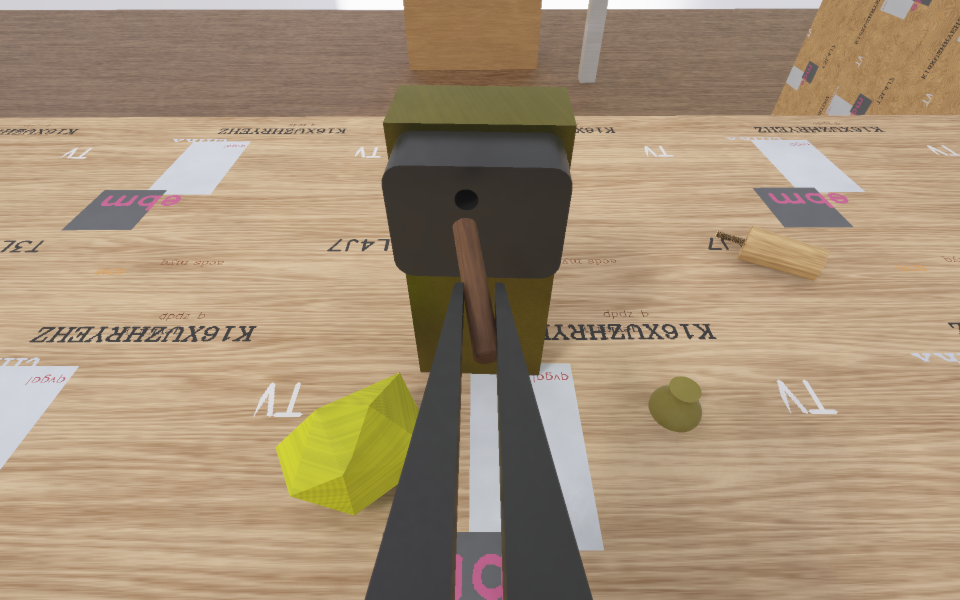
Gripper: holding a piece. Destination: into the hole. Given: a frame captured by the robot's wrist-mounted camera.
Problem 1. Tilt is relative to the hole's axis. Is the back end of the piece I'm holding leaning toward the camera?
No.
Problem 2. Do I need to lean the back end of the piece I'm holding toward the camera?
Yes.
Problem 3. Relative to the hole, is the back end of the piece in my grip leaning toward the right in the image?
Yes
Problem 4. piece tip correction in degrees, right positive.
12.2
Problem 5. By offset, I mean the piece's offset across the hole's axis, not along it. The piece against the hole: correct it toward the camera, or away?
away
